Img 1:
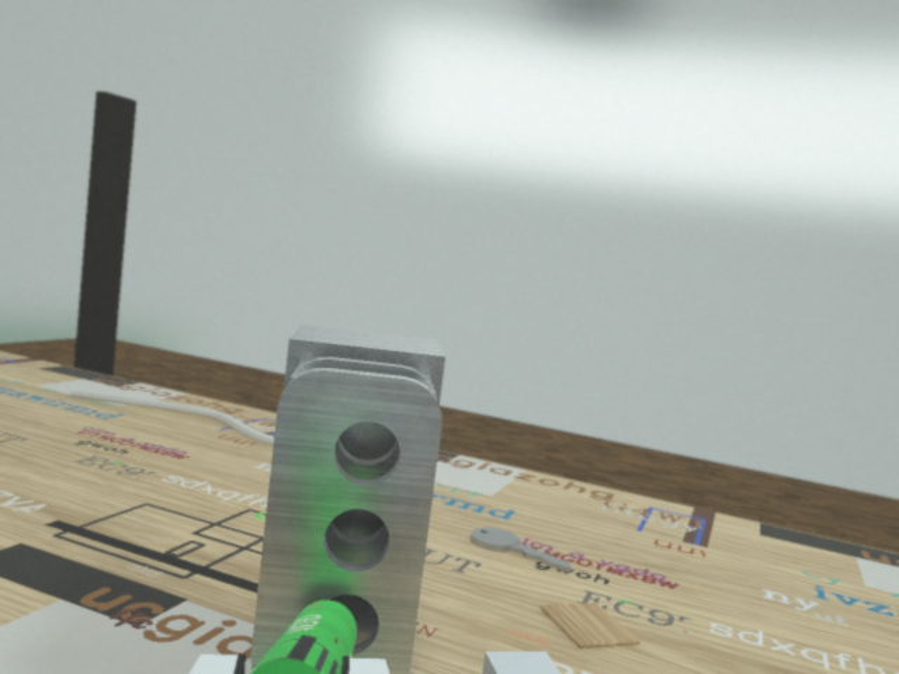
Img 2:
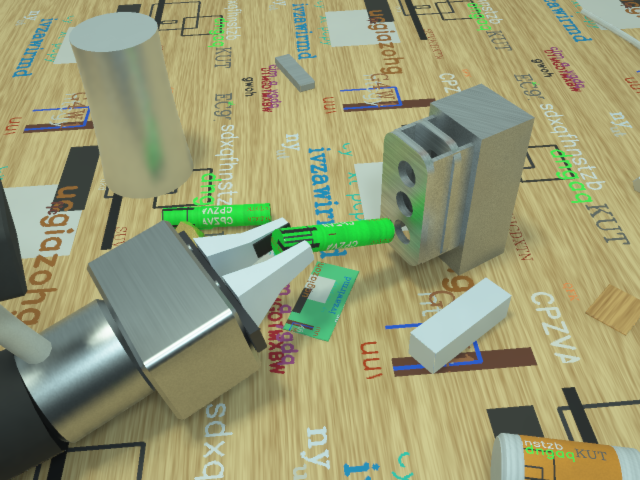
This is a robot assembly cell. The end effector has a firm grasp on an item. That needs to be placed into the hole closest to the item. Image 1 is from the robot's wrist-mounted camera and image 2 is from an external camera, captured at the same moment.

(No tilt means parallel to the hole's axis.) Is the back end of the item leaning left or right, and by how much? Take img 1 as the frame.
Left, 3°
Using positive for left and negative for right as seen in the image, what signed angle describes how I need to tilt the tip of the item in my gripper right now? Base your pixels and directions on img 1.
3°
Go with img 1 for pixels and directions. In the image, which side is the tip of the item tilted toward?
Right
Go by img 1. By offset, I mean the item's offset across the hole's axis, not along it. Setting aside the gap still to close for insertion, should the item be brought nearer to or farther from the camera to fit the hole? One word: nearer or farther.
farther
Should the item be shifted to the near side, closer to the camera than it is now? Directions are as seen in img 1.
No
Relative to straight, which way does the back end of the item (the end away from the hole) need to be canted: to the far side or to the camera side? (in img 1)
Far side
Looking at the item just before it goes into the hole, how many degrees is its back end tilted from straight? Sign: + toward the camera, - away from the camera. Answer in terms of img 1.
+18°
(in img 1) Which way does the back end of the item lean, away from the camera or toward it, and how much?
Toward the camera, 18 degrees.
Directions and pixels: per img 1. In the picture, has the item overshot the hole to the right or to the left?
It has overshot to the left.
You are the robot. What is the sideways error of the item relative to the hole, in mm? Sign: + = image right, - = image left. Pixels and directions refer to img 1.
-5 mm
